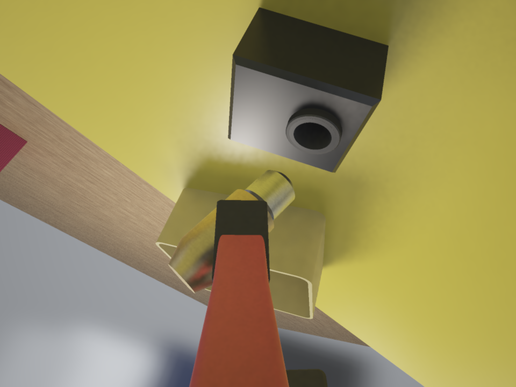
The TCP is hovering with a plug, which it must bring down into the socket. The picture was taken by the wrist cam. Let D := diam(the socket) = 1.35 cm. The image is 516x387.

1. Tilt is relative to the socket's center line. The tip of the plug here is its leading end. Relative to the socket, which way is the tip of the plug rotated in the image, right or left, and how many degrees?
Right, 25 degrees
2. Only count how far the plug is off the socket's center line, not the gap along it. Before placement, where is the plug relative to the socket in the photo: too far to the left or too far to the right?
It's too far to the left.
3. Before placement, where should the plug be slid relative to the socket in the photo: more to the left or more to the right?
It should be slid more to the right.
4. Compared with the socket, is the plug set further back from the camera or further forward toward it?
Further back
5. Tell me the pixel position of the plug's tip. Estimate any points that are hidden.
(282, 182)
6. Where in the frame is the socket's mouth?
(312, 136)
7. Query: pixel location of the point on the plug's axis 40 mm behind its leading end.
(189, 271)
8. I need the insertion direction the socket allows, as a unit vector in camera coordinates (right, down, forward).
[0.30, -0.82, 0.49]
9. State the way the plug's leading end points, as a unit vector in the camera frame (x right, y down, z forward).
[0.68, -0.62, 0.39]
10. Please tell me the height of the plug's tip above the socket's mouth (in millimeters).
21.2 mm
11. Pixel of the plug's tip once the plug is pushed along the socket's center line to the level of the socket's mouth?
(297, 135)
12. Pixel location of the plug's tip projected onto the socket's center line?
(298, 184)
